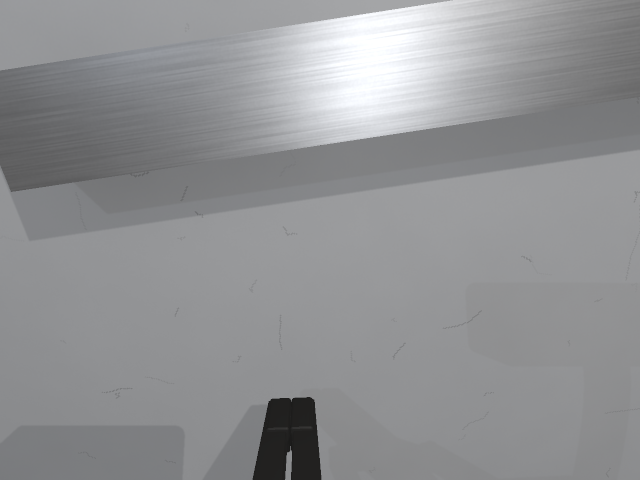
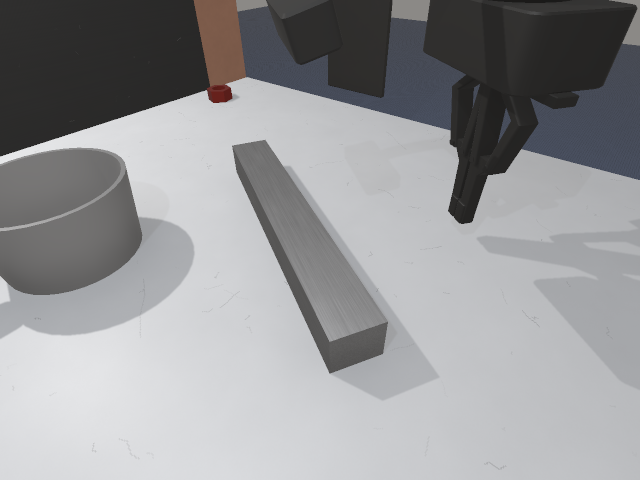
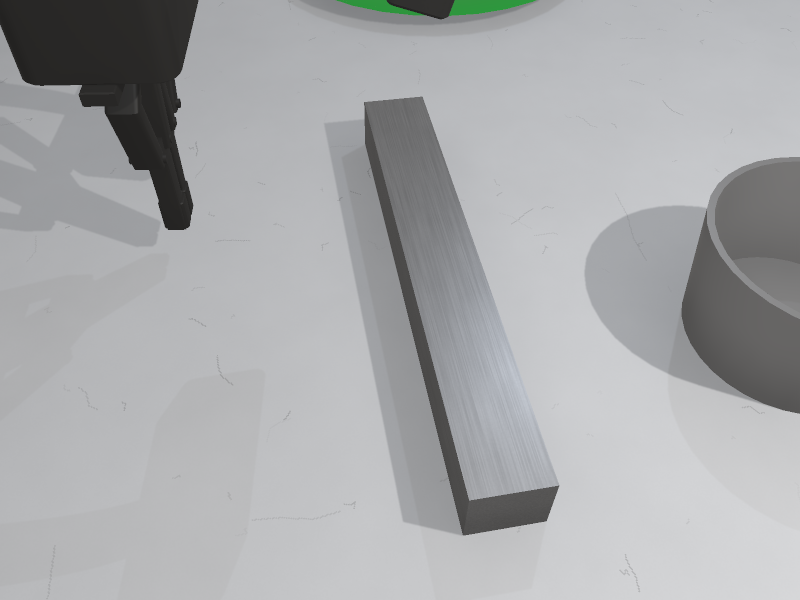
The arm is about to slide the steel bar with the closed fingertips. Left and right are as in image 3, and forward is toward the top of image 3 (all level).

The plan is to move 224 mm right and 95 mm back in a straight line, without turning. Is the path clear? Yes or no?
No
